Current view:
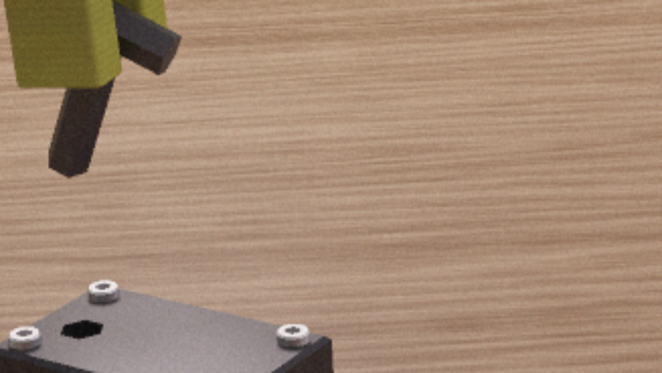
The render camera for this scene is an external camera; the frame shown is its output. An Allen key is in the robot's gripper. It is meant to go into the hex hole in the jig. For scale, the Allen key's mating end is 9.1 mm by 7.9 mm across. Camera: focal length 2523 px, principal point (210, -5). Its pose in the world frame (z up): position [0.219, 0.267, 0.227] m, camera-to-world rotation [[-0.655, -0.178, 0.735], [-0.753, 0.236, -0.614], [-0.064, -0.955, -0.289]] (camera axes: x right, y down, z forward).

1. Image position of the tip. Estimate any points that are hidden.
(67, 163)
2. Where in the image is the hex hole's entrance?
(82, 329)
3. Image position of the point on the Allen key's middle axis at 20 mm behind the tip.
(87, 93)
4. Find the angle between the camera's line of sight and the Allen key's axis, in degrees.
45
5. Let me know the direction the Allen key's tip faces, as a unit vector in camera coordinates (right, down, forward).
[-0.23, 0.73, 0.64]
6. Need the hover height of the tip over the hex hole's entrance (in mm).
34.9
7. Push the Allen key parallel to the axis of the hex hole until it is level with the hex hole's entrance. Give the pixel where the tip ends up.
(81, 324)
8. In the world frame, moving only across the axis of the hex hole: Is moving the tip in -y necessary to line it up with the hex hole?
no
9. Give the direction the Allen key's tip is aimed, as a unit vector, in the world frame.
[0.50, -0.05, -0.87]
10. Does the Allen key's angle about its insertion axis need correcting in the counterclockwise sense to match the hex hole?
No.
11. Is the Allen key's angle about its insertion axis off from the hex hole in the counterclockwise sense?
Yes.
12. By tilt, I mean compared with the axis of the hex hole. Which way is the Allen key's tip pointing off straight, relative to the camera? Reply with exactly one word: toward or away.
away
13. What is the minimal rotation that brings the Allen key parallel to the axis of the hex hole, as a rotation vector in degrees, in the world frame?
[3, 30, 0]
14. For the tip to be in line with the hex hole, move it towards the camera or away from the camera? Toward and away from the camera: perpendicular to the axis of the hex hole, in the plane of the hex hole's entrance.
towards
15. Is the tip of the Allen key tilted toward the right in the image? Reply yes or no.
no
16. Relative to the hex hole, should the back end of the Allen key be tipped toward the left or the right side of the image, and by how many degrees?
Toward the left side, 15 degrees
